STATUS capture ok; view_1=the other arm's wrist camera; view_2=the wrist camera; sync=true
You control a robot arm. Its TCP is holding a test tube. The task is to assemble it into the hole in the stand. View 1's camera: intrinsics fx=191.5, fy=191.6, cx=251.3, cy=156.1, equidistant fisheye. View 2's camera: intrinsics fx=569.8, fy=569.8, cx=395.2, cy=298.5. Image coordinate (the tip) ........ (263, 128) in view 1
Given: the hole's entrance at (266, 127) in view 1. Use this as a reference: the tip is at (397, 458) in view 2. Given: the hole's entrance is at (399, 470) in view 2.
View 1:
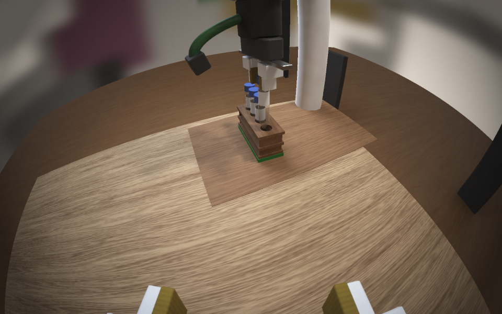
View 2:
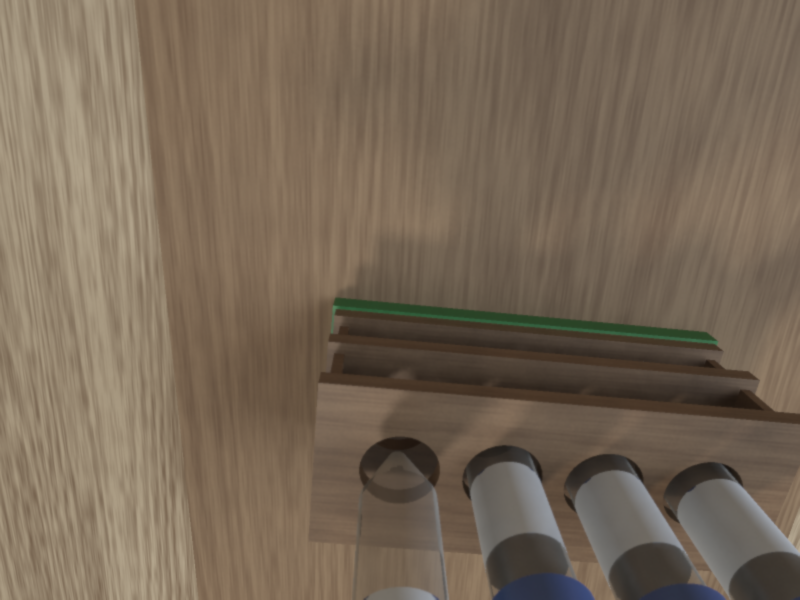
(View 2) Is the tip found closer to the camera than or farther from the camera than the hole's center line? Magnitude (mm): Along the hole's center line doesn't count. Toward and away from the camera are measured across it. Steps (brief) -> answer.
View 2: tip at (397, 458), hole at (399, 470)
View 1: tip at (263, 128), hole at (266, 127)
Let g be the gap along the axis, d the offset away from view 2's camera, and s the offset to the right in view 2
s ≈ -0.5 mm
In view 2 it looks -3.1 mm out along the axis: 0.61 g + 0.79 d = -3.1
In view 1 it looks -4.0 mm across the axis (right is positive): 0.86 d - 0.51 s = -4.0
Solving: g = 1.3 mm, d = -4.9 mm
So: 4.9 mm closer
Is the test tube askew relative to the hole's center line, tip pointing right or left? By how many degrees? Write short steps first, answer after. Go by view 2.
Tip at (397, 458)
30 mm back along its center line: (399, 546)
If it were straight, that would be at (399, 546)
The difference has a component of 0.0 px right
At about 4.72 px/mm, that's 0.0 / 4.72 = 0.0 mm
Its tail end leans asin(0.0 / 30) = 0° that way
So: 0 deg
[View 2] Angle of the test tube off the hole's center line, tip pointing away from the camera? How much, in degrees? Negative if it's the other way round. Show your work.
Tip at (397, 458)
30 mm back along its center line: (399, 546)
If it were straight, that would be at (399, 546)
The difference has a component of 0.0 px farther from the camera
At about 3.69 px/mm, that's 0.0 / 3.69 = 0.0 mm
Its tail end leans asin(0.0 / 30) = 0° that way
So: 0
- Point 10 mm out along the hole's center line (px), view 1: (266, 123)
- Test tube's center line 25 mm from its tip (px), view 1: (263, 116)
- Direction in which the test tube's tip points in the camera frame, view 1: [0.04, 0.74, 0.67]
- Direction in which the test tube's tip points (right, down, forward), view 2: [-0.01, -0.36, 0.93]
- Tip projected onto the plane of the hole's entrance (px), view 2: (397, 455)
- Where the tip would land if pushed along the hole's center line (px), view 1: (263, 128)
